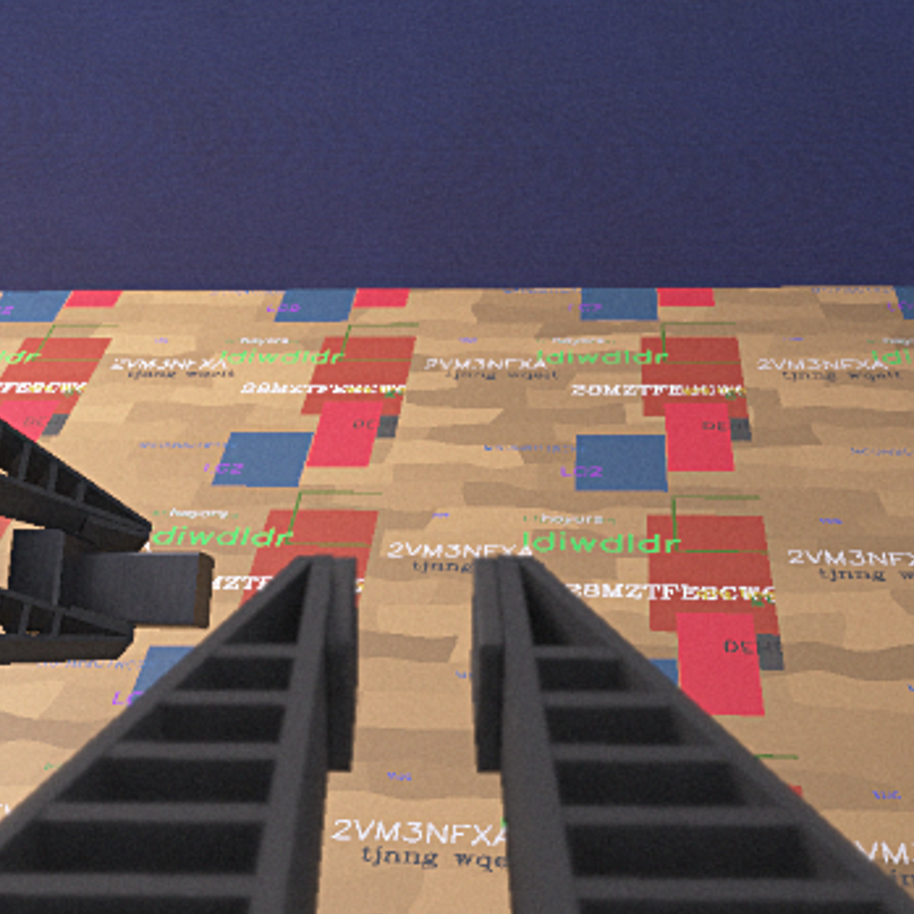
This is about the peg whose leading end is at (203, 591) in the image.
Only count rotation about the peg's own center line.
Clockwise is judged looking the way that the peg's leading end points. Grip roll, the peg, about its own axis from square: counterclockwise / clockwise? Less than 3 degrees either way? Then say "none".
clockwise

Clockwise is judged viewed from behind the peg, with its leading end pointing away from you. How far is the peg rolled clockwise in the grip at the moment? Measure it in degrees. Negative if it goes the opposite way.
19
